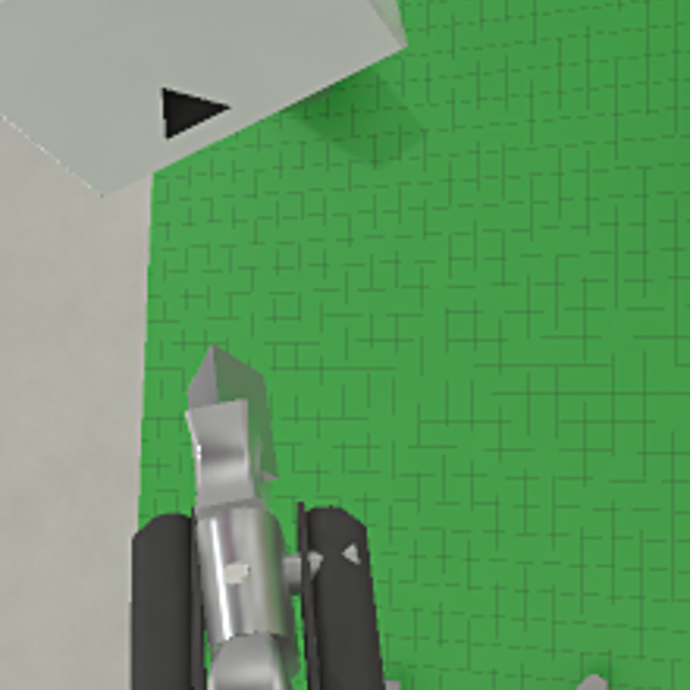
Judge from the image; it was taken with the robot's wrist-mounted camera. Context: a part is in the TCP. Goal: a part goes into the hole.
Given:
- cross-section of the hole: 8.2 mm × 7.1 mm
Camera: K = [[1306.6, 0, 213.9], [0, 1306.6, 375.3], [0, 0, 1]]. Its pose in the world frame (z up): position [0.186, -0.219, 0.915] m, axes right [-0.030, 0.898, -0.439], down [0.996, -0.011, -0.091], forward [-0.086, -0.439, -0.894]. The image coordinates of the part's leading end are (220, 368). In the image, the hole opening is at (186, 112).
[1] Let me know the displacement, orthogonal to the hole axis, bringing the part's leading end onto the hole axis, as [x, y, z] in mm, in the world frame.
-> [-1.3, 1.5, 2.4]

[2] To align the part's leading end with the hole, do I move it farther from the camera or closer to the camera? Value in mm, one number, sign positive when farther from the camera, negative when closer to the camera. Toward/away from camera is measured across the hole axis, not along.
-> -3

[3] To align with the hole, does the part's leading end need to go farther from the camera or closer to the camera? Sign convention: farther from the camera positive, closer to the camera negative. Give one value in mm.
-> -3

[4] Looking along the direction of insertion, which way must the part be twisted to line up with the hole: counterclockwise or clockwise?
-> counterclockwise

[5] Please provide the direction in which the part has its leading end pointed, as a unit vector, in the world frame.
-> [-0.83, -0.34, -0.43]

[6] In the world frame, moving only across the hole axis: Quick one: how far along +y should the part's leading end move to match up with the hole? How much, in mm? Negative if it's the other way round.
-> 2

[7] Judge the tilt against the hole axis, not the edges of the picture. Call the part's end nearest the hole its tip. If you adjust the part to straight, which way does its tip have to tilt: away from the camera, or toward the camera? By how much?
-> Toward the camera, 8.7 degrees

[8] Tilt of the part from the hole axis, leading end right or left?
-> Right

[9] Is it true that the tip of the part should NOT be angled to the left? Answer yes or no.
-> no

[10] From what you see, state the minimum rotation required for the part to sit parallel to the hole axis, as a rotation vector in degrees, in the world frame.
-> [-2, 8, -2]
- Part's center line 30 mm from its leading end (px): (256, 666)
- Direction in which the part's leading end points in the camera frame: [-0.09, -0.79, 0.61]
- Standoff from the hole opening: 28 mm
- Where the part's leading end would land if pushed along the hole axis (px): (183, 132)
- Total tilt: 8.8°
